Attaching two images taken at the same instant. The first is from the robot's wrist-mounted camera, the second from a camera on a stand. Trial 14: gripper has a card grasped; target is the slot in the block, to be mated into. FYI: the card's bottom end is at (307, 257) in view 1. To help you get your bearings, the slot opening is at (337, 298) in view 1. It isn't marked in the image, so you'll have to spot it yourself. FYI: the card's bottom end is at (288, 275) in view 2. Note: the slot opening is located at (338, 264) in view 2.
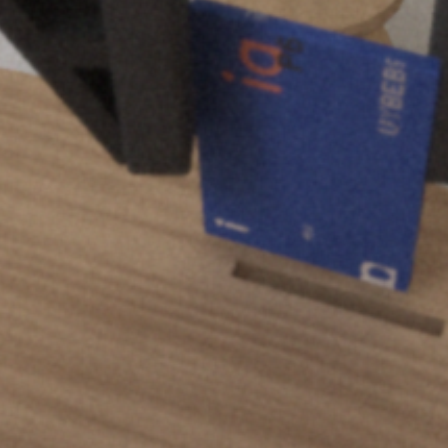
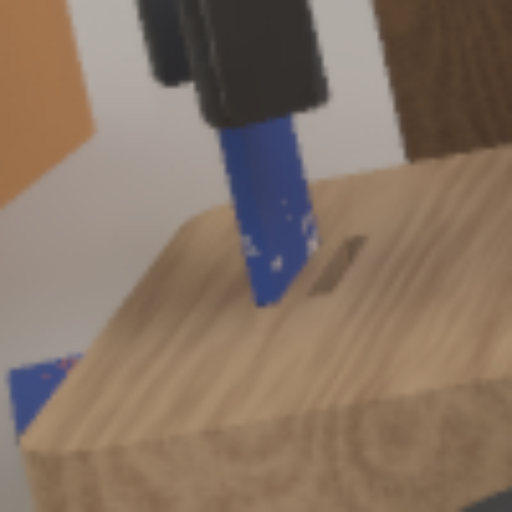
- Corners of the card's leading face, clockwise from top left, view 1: (211, 221), (411, 280), (406, 294), (204, 234)
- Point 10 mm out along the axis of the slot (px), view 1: (341, 239)
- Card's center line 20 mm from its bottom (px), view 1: (310, 128)
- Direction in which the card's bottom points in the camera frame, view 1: [-0.06, 0.63, 0.77]
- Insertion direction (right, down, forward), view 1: [-0.06, 0.63, 0.77]
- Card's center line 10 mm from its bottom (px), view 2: (265, 168)
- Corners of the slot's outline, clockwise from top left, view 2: (344, 238), (370, 233), (332, 292), (305, 297)
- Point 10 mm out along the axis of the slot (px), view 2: (315, 157)
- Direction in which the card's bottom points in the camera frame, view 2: [0.20, 0.96, 0.20]
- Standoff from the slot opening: 0.8 mm
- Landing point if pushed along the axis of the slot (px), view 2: (290, 284)
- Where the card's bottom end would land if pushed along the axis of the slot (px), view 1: (306, 261)

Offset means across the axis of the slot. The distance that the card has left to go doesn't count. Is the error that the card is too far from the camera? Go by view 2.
No

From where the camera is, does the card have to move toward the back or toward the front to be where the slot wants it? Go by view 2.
back

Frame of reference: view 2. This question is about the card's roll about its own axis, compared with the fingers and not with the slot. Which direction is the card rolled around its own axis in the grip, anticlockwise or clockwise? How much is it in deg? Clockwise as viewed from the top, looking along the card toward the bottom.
Clockwise, 19 deg

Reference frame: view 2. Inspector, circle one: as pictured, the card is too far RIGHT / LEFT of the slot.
Left
